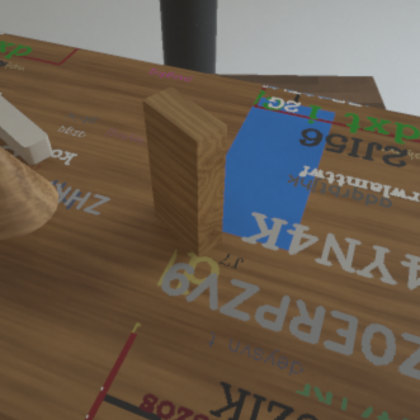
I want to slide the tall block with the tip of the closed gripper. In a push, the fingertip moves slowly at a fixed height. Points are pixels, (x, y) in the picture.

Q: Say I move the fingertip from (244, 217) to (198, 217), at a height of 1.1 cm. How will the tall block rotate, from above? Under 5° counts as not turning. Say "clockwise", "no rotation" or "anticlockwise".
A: clockwise
